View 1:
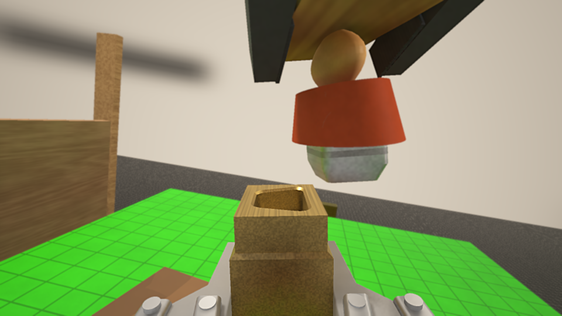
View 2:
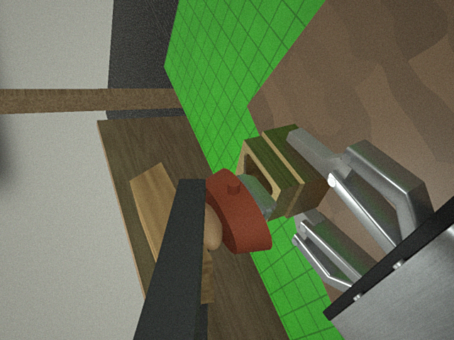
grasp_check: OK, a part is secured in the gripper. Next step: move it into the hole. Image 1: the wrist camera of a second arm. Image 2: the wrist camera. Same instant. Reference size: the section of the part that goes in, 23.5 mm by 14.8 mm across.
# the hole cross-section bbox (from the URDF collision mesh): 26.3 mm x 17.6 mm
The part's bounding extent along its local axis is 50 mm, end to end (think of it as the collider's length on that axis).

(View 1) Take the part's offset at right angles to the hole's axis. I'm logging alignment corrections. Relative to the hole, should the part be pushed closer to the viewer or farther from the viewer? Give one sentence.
It should be pushed farther from the viewer.
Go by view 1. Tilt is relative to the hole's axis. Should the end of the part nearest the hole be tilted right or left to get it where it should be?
left
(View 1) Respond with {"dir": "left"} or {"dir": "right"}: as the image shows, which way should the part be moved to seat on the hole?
{"dir": "left"}
